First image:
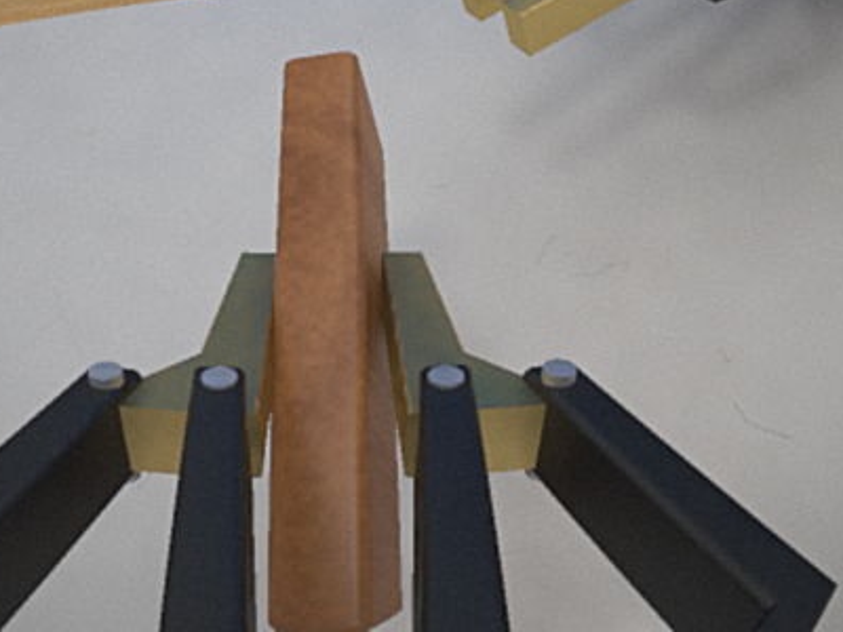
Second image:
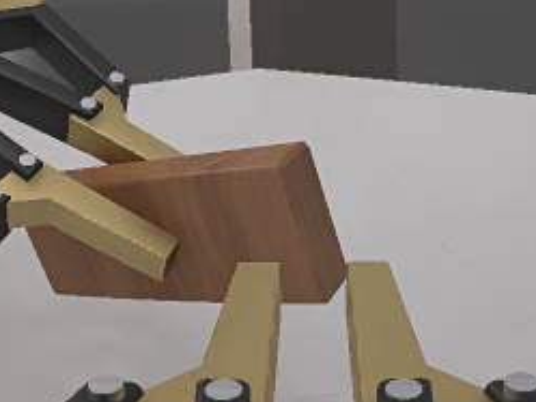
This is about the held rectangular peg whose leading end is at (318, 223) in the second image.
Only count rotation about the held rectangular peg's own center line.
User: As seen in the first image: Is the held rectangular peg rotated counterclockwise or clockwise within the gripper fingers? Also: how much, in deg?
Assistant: Counterclockwise, 12°
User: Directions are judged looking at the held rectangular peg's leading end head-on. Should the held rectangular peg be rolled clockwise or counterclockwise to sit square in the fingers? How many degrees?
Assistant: Counterclockwise, 12°
